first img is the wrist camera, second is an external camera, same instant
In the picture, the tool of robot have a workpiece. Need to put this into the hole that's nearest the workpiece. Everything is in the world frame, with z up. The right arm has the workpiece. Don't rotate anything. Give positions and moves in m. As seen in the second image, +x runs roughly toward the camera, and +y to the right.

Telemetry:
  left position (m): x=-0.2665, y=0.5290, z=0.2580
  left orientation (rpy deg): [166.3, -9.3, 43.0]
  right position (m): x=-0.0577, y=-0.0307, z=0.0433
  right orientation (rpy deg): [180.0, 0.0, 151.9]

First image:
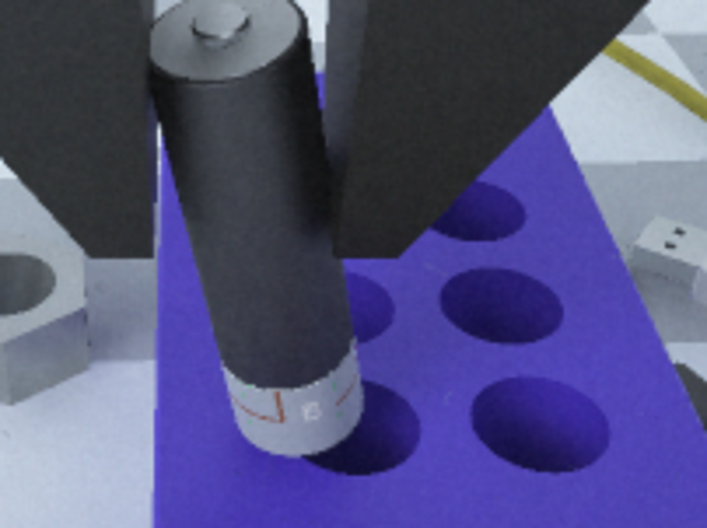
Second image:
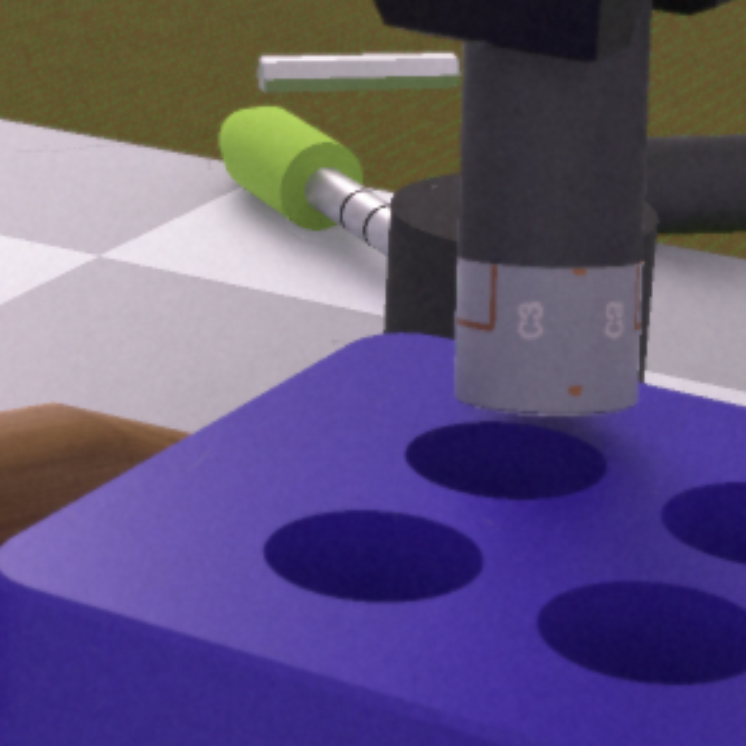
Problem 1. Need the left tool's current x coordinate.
-0.2665 m

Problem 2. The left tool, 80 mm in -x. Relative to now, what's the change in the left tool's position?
x=-0.0800, y=0.0000, z=0.0000

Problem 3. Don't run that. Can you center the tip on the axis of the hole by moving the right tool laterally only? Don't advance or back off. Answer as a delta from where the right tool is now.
x=0.0052, y=-0.0030, z=0.0000
